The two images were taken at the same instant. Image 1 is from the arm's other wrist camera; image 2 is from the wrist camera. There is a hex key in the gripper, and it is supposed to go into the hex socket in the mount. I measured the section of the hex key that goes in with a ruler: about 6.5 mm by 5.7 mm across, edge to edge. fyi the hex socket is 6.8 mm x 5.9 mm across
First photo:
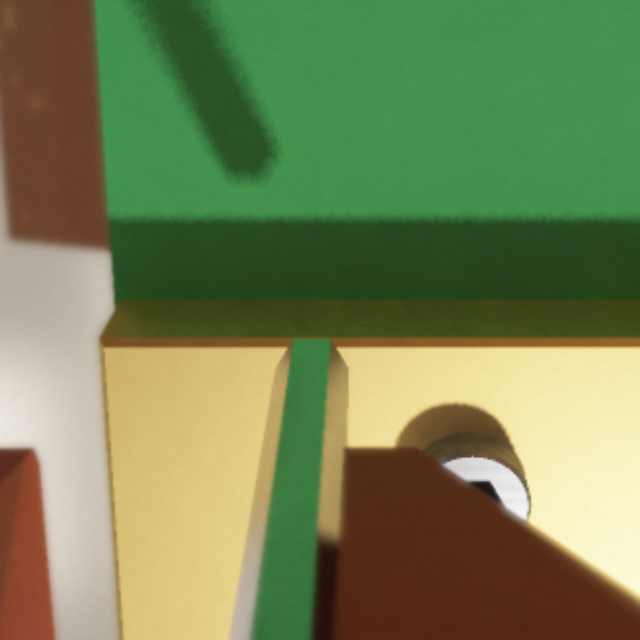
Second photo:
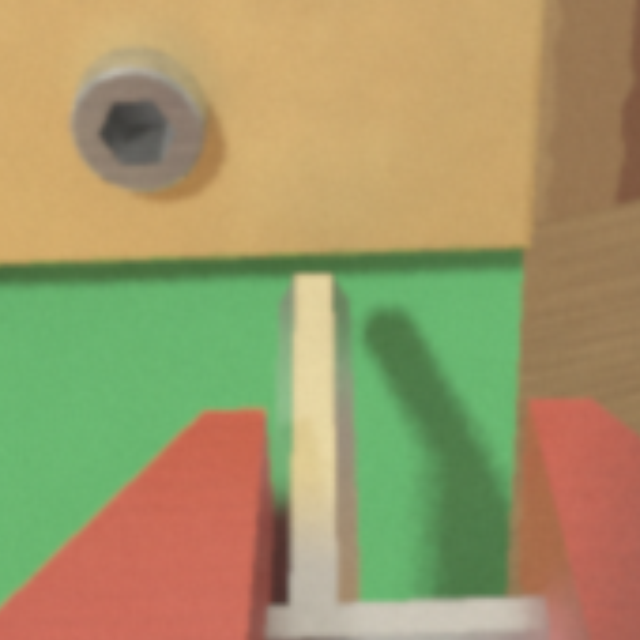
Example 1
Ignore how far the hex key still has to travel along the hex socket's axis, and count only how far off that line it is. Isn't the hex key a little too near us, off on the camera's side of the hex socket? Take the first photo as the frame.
Yes

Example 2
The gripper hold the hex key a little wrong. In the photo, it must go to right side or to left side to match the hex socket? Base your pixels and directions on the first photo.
Right side
